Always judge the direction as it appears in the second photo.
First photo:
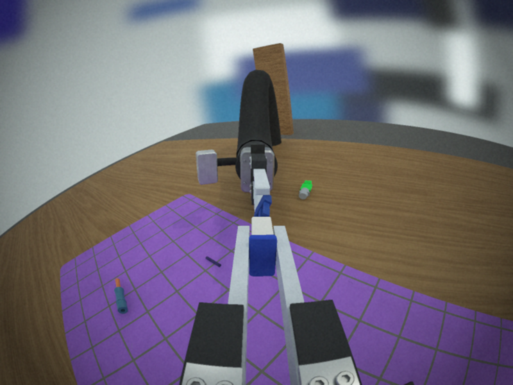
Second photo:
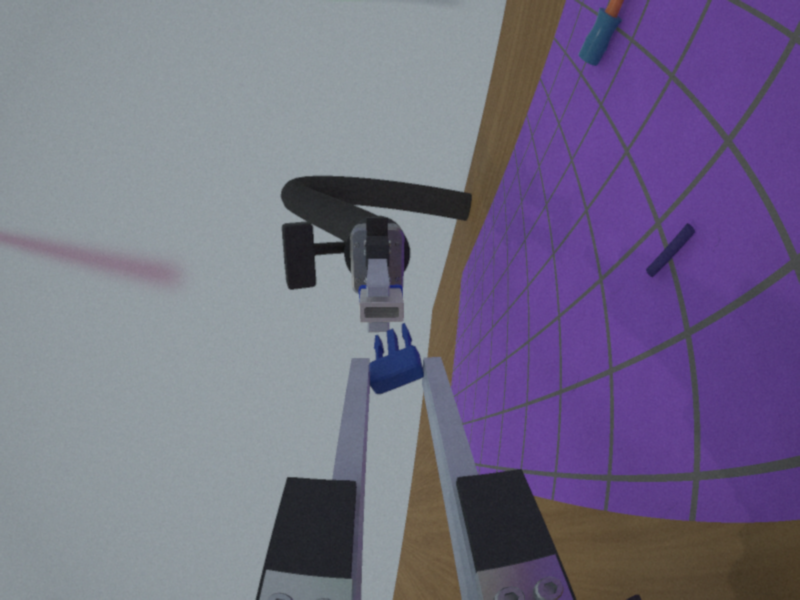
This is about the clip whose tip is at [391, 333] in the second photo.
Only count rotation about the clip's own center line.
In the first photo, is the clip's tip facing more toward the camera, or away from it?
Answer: toward
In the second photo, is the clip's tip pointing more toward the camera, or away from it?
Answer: away
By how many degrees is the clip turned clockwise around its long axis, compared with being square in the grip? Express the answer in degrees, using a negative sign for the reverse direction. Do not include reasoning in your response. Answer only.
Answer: -25
